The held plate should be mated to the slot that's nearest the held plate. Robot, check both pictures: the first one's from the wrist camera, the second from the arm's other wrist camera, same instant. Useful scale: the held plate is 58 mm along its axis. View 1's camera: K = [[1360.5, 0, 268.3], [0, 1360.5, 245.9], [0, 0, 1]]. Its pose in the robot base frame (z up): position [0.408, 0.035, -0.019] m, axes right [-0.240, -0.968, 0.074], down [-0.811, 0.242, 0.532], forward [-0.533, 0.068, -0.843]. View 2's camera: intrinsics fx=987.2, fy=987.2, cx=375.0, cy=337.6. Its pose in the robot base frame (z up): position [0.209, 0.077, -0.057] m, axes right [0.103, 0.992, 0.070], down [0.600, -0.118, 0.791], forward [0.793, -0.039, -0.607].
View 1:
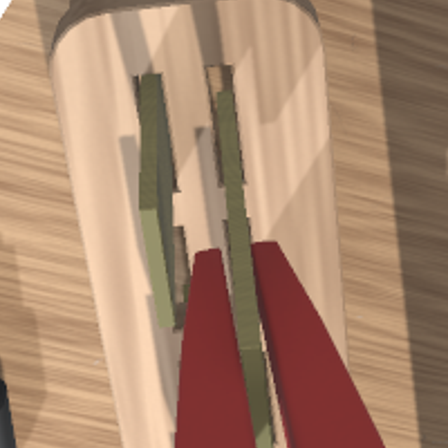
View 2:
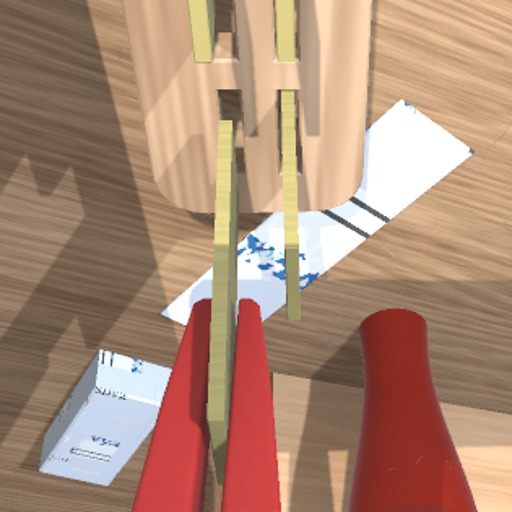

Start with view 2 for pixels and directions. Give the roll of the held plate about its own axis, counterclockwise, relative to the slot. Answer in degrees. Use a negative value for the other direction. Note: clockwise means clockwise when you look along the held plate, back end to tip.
0
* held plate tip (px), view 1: (230, 146)
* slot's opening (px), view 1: (225, 127)
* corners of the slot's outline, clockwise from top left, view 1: (205, 68), (231, 65), (245, 182), (220, 185)
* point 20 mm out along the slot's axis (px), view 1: (233, 198)
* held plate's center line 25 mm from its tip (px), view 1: (240, 242)
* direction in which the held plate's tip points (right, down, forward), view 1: [-0.07, -0.53, 0.84]
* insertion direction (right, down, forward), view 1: [-0.07, -0.53, 0.84]
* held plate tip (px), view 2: (229, 159)
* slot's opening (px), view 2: (232, 134)
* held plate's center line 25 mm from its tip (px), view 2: (226, 269)
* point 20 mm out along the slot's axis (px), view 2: (229, 217)
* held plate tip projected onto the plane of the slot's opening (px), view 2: (230, 135)
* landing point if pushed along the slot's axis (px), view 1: (228, 126)
